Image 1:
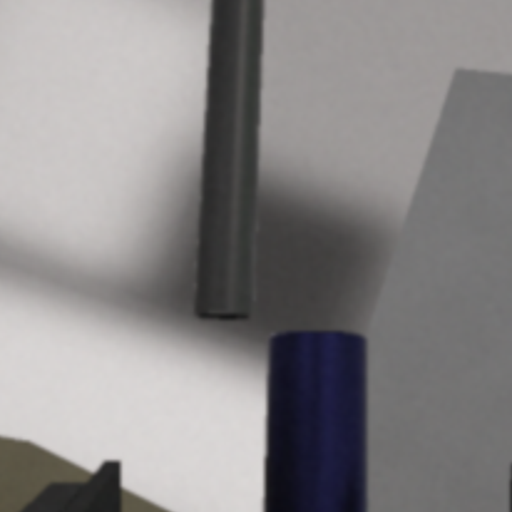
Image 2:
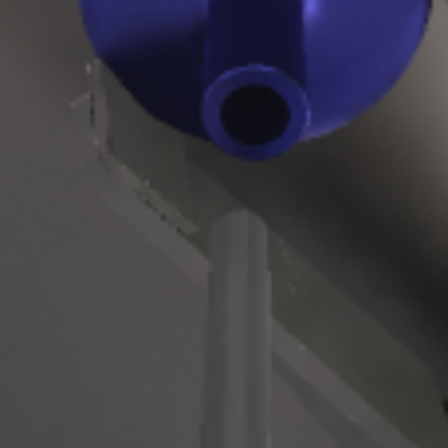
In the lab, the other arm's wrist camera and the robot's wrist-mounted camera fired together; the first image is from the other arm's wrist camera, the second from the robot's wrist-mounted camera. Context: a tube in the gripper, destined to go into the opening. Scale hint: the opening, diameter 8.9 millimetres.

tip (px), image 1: [223, 316]
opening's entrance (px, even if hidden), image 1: [317, 335]
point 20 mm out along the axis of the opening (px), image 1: [319, 196]
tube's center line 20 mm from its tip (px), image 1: [230, 162]
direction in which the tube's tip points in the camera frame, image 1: [-0.01, 0.95, -0.31]
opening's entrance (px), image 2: [254, 115]
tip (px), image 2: [239, 234]
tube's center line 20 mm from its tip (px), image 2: [237, 327]
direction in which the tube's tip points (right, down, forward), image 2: [0.02, -0.52, 0.85]
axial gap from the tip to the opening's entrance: 1 mm
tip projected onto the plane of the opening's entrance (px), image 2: [239, 231]
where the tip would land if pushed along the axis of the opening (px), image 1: [222, 322]

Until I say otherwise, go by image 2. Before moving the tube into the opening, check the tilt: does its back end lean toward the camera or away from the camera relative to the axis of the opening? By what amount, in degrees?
0.0 degrees

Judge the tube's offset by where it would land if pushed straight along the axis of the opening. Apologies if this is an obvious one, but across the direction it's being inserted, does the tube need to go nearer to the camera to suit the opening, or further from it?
nearer
